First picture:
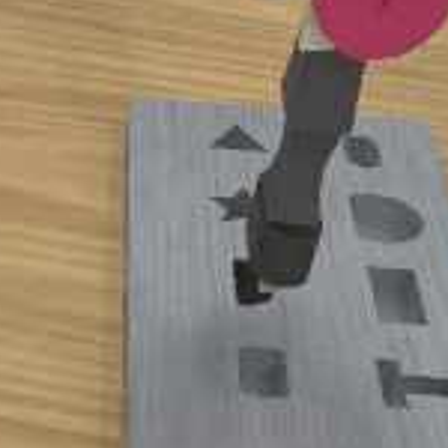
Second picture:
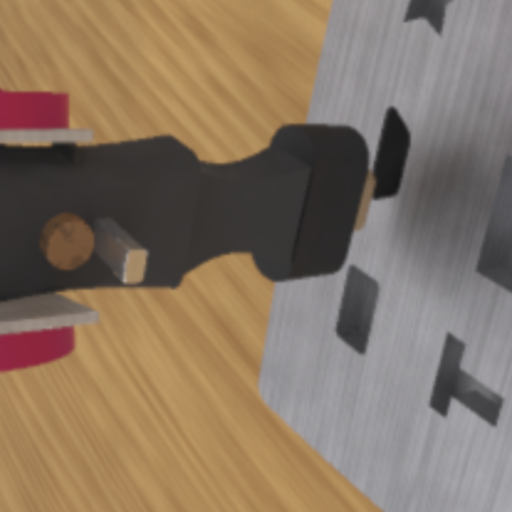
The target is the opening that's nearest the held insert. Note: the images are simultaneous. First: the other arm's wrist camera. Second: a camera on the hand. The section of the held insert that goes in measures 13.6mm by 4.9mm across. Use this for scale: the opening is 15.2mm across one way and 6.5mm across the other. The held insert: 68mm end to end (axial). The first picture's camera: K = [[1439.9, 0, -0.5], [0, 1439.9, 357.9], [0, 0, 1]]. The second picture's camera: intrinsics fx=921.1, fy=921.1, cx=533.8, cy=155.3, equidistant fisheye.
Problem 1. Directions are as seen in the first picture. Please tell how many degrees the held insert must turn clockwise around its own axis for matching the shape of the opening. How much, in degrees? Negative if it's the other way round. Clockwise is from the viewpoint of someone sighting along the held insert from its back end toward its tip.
-1

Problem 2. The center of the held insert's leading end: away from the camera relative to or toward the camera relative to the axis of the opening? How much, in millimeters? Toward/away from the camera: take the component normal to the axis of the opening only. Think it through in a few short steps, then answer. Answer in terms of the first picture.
The first picture: tip at (269, 275), opening at (253, 282)
The second picture: tip at (360, 198), opening at (390, 158)
Let g be the gap along the axis, d the offset away from the first picture's camera, and s the offset to the right in the first picture
s ≈ 2.8 mm
In the first picture it looks 1.9 mm out along the axis: 0.83 g + 0.56 d = 1.9
In the second picture it looks 6.3 mm across the axis (down is positive): -0.85 d + 0.52 s = 6.3
Solving: g = 6.1 mm, d = -5.7 mm
Answer: Toward, 5.7 mm

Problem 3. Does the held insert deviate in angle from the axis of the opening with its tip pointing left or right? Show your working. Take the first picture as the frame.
Tip at (269, 275)
30 mm back along its center line: (307, 134)
If it were straight, that would be at (297, 135)
The difference has a component of 9.8 px right
At about 5.78 px/mm, that's 9.8 / 5.78 = 1.7 mm
Its back end leans asin(1.7 / 30) = 3° that way, so its tip points left
Answer: Left

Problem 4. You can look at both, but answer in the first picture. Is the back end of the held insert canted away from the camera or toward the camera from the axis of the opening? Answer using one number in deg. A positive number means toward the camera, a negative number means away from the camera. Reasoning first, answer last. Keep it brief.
If it were straight, the held insert would be seen about 56° from end-on
It's seen about 58° from end-on
Its back end leans 58 - 56 = 2° away from the camera, so its tip points toward the camera
Answer: -2
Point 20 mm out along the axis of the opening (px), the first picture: (270, 194)
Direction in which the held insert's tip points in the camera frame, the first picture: [-0.11, 0.79, 0.60]
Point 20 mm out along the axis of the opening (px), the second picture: (290, 160)
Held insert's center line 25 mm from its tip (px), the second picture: (232, 207)
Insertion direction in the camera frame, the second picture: [0.64, -0.02, 0.77]
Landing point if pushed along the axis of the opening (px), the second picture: (389, 196)
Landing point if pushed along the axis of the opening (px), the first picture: (264, 301)
